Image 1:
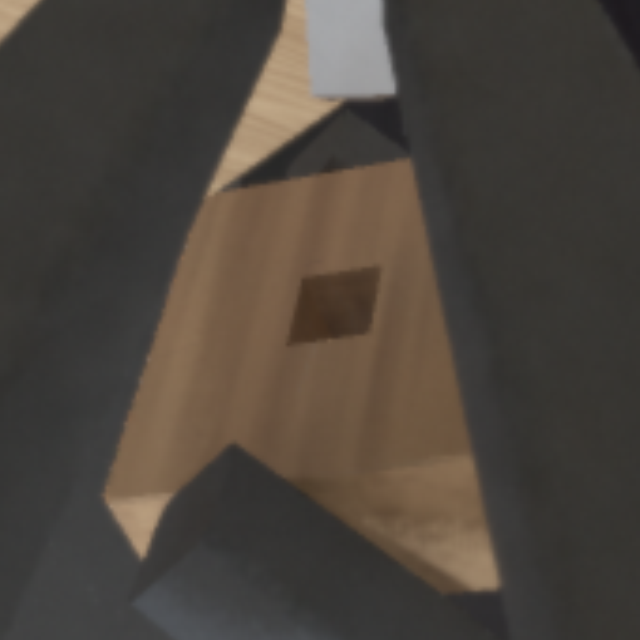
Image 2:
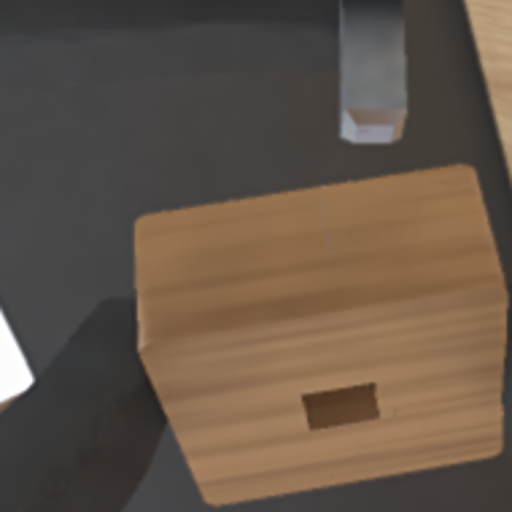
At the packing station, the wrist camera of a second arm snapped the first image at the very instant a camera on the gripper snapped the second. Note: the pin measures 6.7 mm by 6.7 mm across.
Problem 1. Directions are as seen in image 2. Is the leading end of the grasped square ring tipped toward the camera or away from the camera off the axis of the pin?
away
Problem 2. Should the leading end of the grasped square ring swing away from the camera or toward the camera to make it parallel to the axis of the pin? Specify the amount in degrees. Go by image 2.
17 degrees toward
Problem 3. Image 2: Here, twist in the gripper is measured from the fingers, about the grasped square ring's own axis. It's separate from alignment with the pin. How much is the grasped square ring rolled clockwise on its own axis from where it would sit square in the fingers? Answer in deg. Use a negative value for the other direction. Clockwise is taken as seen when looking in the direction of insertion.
-1
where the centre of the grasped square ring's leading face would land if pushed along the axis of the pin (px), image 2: [321, 141]
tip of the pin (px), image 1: [356, 86]
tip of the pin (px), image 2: [373, 134]
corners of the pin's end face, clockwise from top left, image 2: [355, 124], [394, 125], [390, 142], [353, 142]
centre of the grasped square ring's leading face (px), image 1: [335, 304]
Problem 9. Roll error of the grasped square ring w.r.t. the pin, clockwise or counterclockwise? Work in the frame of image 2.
counterclockwise
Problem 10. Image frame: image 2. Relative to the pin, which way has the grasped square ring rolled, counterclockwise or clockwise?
counterclockwise
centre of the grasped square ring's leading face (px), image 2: [323, 287]
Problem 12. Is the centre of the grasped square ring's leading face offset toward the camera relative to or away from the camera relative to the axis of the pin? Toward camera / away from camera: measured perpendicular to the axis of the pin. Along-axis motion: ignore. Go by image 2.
away
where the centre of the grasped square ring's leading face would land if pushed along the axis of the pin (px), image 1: [325, 125]
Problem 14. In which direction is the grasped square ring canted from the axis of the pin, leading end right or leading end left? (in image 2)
left
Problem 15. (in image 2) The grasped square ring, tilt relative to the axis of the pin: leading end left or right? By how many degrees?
7 degrees left
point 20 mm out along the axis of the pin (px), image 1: [365, 287]
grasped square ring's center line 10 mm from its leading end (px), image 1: [375, 387]
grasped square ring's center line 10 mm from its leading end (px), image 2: [335, 367]
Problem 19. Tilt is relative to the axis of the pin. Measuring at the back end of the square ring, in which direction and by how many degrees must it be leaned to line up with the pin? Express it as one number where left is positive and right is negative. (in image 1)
+17°
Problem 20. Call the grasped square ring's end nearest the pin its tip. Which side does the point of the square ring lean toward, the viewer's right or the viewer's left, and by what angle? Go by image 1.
The viewer's left, 17°
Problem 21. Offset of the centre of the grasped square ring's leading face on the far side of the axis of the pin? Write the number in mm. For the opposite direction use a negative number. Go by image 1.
-5.4
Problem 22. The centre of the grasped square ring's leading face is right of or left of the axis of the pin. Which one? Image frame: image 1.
left
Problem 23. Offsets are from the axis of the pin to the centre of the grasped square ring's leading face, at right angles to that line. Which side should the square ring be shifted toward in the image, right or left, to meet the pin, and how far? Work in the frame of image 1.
Right, 2.6 mm
